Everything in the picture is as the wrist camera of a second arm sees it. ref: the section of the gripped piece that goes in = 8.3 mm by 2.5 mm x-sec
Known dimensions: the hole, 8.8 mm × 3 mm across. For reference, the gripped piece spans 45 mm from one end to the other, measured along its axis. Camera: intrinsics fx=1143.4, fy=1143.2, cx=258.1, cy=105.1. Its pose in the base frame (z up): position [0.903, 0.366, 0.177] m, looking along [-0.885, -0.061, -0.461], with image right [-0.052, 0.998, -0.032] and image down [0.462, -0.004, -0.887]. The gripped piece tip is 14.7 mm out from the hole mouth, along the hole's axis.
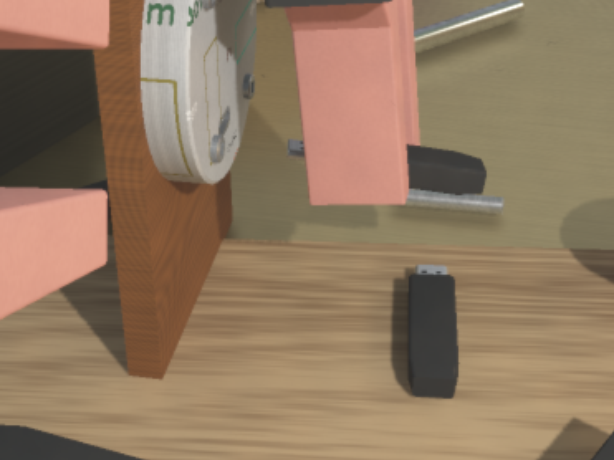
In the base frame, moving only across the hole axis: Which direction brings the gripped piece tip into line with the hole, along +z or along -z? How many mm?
+z, 5.5 mm

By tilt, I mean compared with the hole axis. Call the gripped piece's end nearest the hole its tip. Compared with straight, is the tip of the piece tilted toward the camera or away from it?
The tip is tilted 13° toward the camera.

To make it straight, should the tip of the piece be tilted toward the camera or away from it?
The tip should be tilted 13° away from the camera.

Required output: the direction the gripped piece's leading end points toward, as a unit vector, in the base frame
[0.01, -0.99, 0.17]

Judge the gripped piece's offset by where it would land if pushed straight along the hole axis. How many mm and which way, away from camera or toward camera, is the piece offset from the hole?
2.9 mm away from the camera.

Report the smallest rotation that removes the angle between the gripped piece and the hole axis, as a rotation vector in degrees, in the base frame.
[10, -2, -10]

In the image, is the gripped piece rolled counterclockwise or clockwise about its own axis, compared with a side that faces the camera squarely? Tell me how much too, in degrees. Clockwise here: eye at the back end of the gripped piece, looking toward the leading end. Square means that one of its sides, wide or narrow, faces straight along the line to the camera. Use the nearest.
counterclockwise, 21 degrees

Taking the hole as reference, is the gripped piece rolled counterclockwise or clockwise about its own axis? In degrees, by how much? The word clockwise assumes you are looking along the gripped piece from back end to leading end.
clockwise, 9 degrees

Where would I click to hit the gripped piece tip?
(287, 148)

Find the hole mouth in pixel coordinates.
(224, 123)

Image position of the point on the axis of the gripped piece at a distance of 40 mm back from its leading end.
(459, 173)

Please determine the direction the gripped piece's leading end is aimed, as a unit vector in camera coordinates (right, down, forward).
[-0.99, -0.14, -0.03]

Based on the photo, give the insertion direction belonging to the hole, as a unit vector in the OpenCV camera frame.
[-0.98, -0.07, 0.20]

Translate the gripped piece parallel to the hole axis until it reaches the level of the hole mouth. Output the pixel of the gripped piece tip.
(225, 143)

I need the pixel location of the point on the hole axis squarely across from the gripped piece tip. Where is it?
(287, 127)
